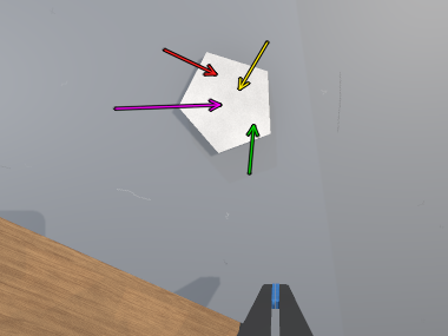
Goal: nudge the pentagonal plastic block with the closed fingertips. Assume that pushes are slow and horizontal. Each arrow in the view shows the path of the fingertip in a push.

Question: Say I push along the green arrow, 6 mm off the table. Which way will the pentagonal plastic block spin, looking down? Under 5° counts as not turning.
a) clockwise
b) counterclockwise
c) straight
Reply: b
